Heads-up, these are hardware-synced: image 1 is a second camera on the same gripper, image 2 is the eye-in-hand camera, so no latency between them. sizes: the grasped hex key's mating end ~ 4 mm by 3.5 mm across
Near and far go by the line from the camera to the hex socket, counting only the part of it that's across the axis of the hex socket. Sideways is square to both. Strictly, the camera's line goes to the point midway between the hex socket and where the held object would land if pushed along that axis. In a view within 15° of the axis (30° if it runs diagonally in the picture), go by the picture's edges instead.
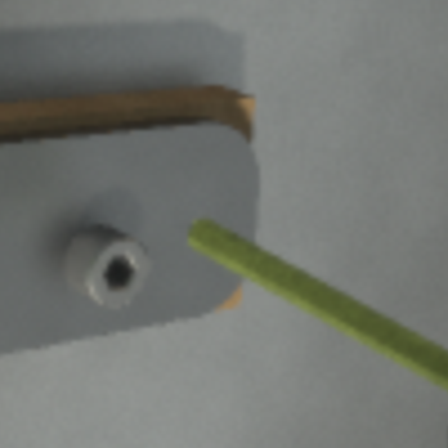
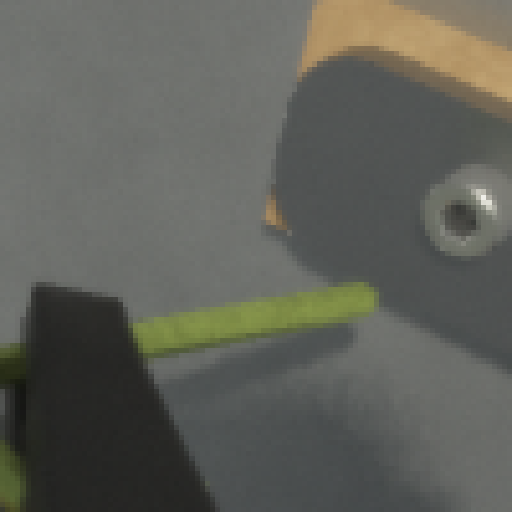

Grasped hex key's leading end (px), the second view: [365, 299]
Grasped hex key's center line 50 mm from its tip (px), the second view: [23, 363]
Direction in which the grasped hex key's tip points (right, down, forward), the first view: [-0.78, -0.44, 0.44]
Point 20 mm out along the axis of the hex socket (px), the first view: [216, 323]
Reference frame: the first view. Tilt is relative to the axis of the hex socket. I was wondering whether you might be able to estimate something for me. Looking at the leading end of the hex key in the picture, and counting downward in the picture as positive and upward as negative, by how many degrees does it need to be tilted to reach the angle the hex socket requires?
+3°
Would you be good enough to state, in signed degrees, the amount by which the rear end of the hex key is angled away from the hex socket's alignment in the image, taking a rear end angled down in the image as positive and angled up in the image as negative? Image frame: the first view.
+3°
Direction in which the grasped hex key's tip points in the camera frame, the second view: [0.78, -0.11, 0.61]
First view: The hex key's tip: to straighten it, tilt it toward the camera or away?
Away, by 17°.
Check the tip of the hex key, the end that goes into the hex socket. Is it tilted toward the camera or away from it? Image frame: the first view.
Toward the camera
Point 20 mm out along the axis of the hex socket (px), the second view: [365, 291]
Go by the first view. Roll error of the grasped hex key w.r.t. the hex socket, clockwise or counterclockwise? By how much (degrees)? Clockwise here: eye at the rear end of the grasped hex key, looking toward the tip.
Hard to tell from this view: somewhere between 28° clockwise and 5° counterclockwise. I'd look again from closer, or from another side.
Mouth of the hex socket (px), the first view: [120, 273]
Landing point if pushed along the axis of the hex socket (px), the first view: [149, 209]
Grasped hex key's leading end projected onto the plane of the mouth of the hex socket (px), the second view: [409, 265]
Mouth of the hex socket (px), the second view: [457, 221]
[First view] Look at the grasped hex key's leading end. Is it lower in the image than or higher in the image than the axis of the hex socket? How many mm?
Higher, 9 mm
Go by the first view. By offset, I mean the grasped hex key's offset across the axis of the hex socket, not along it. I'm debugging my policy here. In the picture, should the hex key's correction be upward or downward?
Downward
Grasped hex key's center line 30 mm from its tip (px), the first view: [393, 340]
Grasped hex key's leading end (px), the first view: [196, 231]
